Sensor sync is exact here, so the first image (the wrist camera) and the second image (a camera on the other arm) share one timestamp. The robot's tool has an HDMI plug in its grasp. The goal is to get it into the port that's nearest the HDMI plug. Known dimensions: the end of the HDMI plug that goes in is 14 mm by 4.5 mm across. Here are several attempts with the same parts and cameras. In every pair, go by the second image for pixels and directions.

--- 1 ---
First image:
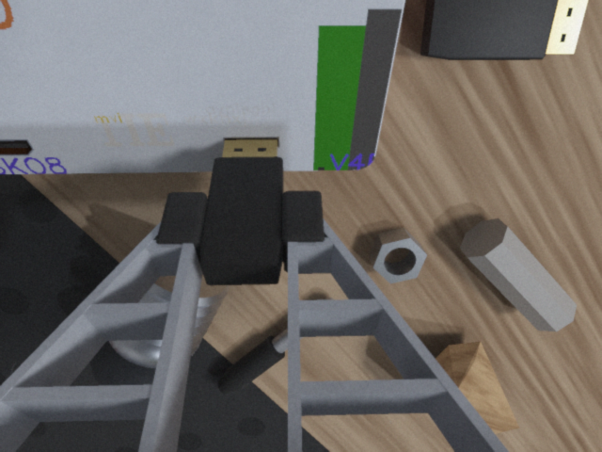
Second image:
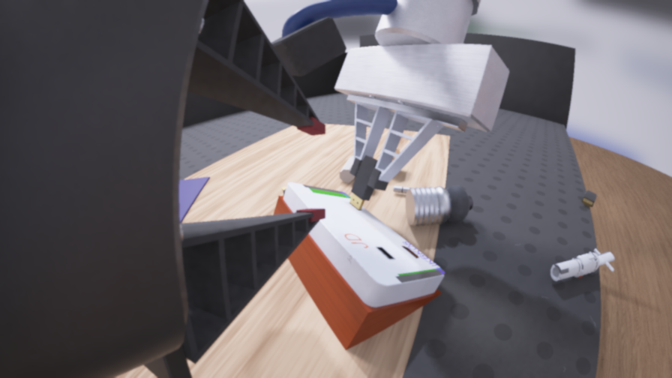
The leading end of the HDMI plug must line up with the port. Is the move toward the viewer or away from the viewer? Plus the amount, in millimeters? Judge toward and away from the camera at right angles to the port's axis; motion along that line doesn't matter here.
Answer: 0.0 mm
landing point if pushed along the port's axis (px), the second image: (355, 206)

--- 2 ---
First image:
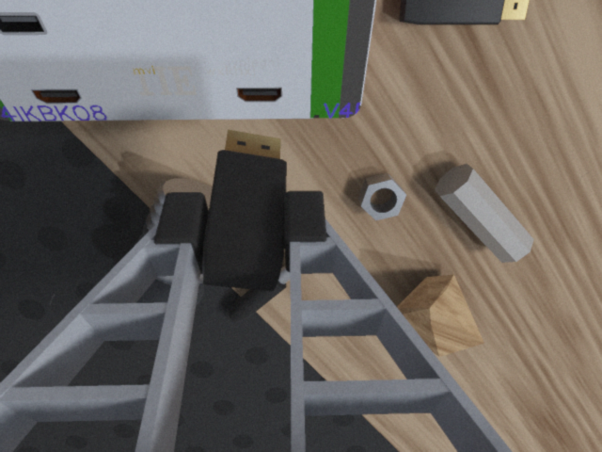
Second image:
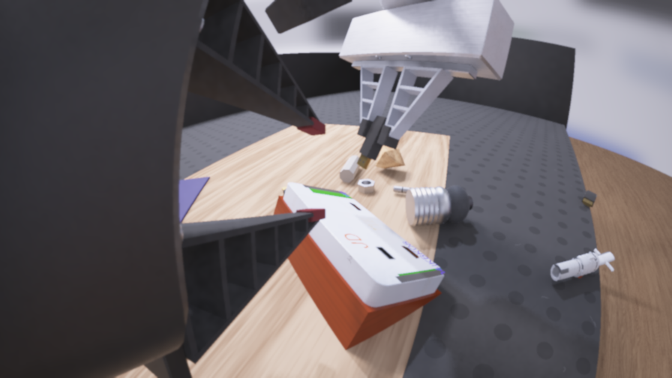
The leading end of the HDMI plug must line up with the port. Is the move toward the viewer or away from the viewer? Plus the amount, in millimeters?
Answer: 5.3 mm away
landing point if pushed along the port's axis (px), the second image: (347, 205)

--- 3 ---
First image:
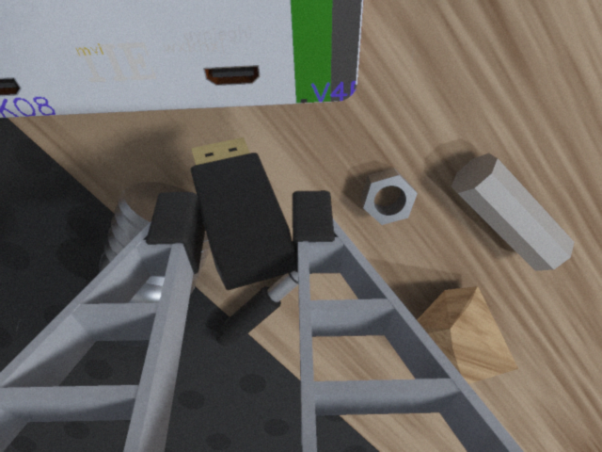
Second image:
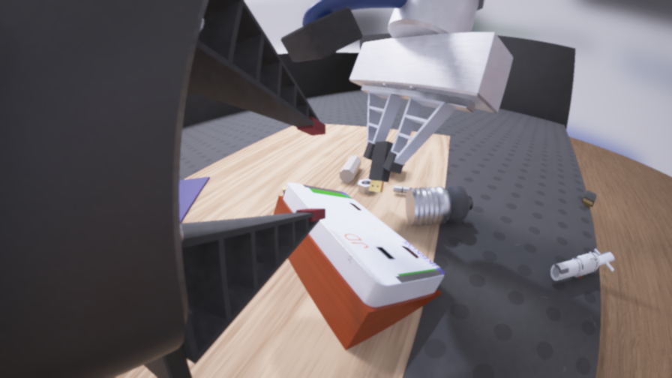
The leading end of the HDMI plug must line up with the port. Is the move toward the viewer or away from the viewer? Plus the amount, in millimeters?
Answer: 4.5 mm toward
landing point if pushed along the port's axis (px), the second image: (368, 210)

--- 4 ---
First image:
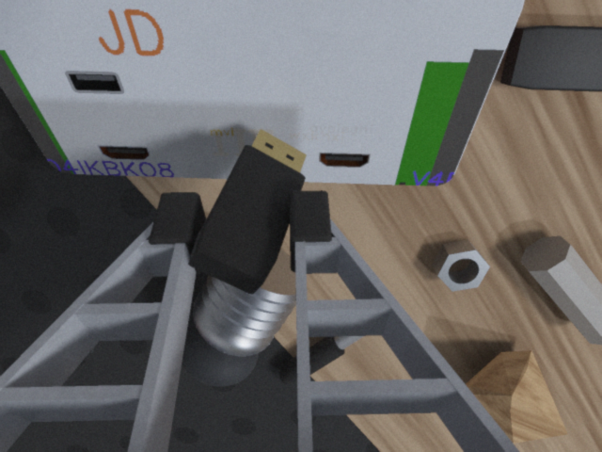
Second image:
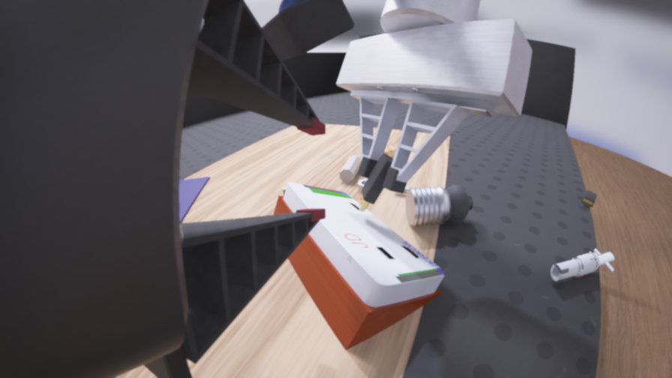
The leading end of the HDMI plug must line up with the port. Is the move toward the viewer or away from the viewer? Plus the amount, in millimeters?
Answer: 20.6 mm away
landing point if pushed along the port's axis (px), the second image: (357, 216)

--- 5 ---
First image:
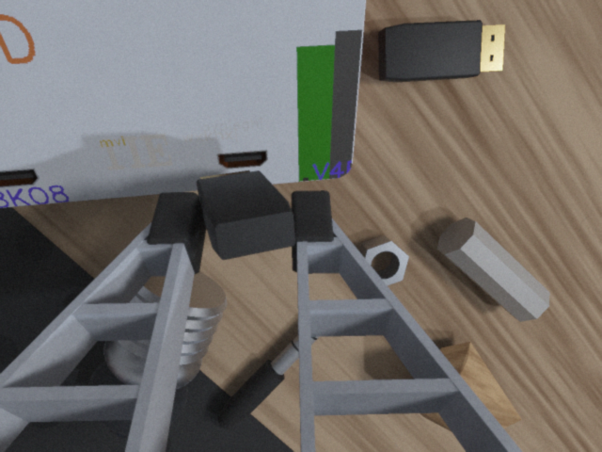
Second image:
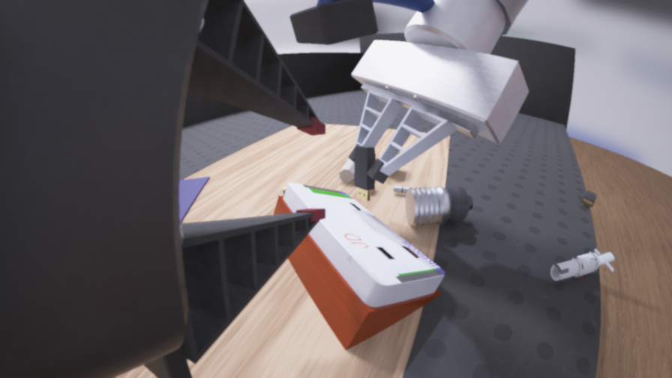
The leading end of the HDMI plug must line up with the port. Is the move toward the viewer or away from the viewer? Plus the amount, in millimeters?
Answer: 3.4 mm away
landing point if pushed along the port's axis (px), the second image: (359, 209)

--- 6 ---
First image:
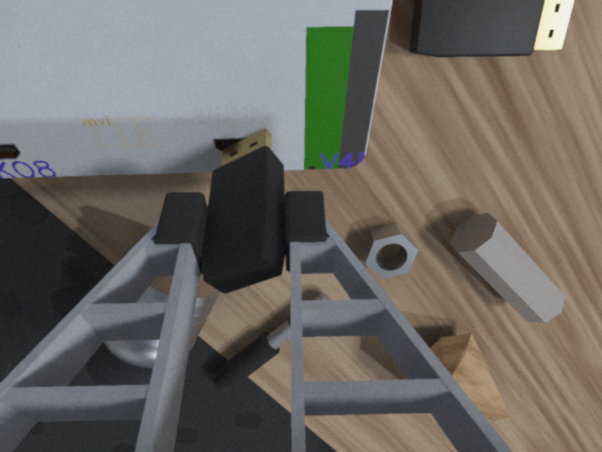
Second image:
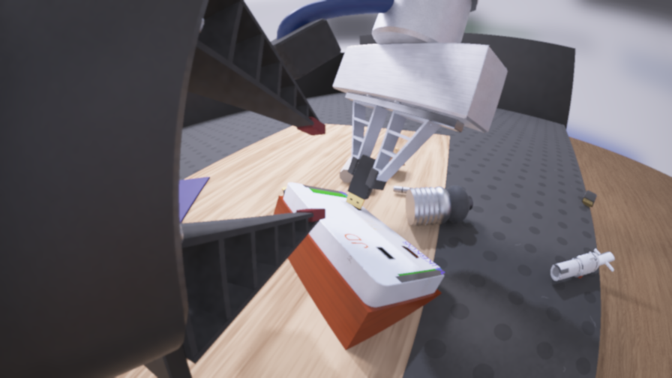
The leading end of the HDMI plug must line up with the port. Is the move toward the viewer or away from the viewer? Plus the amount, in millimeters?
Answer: 1.0 mm toward
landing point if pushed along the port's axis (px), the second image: (353, 205)
